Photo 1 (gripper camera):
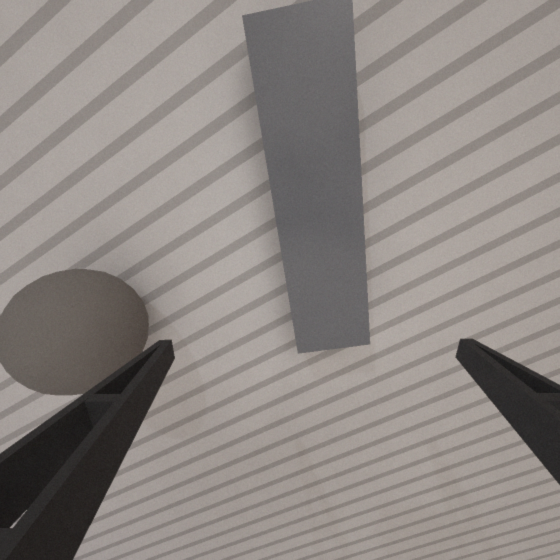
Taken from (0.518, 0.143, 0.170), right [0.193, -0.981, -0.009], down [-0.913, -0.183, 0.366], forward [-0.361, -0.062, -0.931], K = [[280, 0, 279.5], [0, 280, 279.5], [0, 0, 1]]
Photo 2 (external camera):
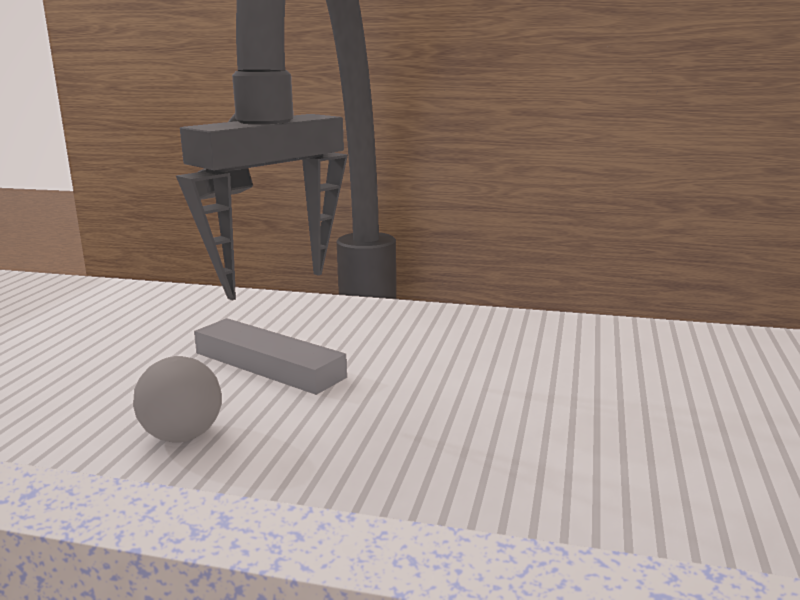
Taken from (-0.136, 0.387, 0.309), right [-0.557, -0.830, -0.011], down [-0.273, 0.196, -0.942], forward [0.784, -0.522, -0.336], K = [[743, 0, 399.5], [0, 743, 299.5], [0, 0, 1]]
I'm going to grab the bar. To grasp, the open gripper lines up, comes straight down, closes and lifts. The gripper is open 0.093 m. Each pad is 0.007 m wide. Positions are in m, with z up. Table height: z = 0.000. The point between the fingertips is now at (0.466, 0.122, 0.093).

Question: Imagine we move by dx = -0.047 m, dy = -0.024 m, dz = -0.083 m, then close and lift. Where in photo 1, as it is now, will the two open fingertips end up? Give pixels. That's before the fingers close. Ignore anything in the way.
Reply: (250, 340) and (390, 339)

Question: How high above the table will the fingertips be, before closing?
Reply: 0.010 m

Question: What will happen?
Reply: It slips out as the fingers close.
